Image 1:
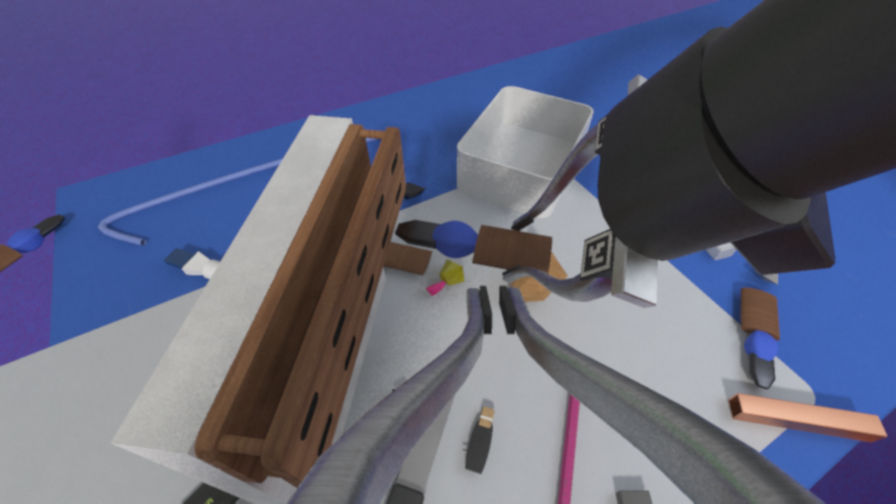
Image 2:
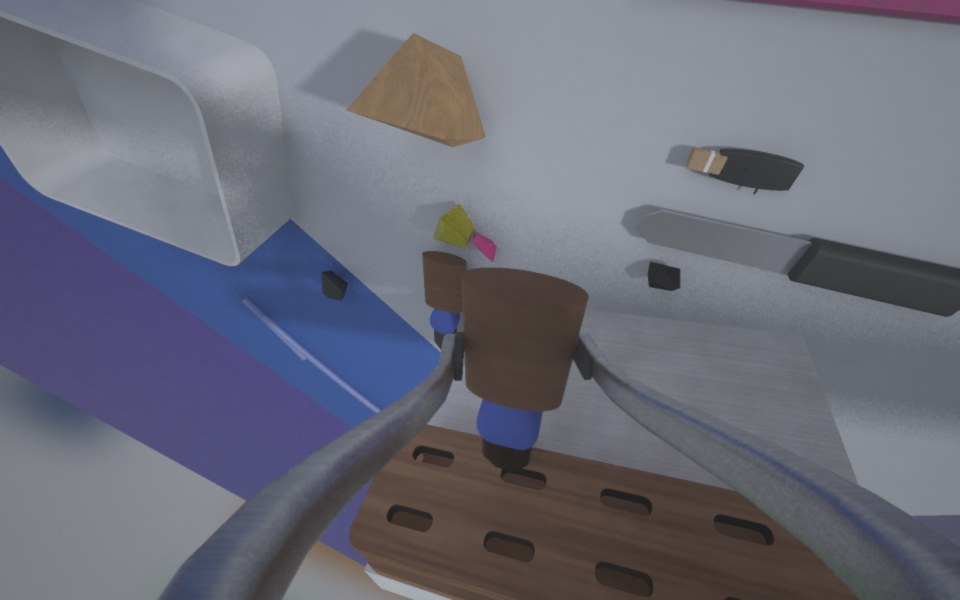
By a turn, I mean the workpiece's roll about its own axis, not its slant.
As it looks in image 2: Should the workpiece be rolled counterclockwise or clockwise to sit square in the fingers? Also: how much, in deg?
Counterclockwise, 15.6°
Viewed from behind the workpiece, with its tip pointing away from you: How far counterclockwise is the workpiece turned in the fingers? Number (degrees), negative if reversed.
-15.6
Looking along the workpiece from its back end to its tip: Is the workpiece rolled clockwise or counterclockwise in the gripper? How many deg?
Clockwise, 15.6°
